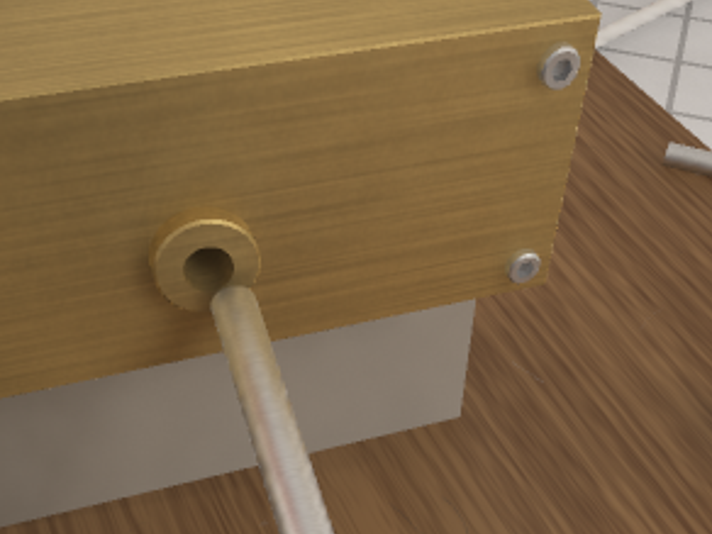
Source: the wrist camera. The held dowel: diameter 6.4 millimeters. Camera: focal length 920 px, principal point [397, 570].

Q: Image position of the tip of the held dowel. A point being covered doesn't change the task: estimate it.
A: [233, 303]

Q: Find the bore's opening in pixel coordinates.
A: [208, 269]

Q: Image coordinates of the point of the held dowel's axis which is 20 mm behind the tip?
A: [269, 416]

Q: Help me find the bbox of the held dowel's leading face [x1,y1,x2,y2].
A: [210, 286, 256, 319]

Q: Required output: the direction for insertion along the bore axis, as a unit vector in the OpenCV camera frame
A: [-0.34, -0.78, 0.52]

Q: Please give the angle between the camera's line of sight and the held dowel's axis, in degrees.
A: 47 degrees

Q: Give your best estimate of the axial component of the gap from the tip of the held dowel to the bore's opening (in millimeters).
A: 1.7 mm

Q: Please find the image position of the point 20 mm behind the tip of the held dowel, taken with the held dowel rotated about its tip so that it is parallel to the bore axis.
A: [272, 402]

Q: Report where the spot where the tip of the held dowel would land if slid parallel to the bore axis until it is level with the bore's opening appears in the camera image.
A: [230, 295]

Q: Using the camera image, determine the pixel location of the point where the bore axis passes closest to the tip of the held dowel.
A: [211, 277]

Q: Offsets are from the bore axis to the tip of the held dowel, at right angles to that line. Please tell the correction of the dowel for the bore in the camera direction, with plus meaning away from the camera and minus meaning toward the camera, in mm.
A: -5.2 mm

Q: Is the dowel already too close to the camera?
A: No

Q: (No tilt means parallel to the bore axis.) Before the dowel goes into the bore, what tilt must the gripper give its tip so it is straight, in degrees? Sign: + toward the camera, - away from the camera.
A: -7°
